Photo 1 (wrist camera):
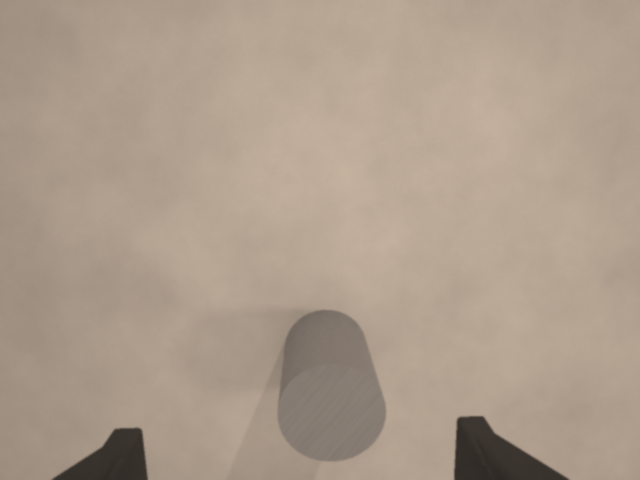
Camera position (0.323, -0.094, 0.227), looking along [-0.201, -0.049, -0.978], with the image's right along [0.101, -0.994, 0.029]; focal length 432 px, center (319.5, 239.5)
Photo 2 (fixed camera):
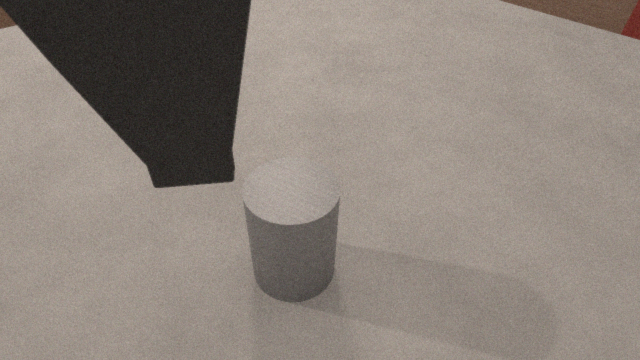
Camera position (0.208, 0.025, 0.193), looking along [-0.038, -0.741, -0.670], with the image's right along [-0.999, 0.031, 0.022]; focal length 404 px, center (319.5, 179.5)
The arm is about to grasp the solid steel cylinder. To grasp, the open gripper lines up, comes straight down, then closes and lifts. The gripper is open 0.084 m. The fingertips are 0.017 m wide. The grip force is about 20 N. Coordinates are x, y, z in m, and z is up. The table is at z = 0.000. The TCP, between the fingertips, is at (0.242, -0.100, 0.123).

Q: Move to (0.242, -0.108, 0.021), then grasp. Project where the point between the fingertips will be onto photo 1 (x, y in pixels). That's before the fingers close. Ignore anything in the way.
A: (318, 314)

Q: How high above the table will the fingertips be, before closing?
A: 0.021 m

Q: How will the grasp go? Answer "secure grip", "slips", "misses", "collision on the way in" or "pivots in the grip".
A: slips

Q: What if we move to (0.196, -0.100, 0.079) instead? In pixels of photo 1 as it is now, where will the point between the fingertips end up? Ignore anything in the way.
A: (292, 478)

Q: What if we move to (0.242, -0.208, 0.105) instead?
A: (632, 438)

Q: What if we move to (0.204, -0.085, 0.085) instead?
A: (252, 468)

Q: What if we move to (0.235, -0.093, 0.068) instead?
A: (282, 373)
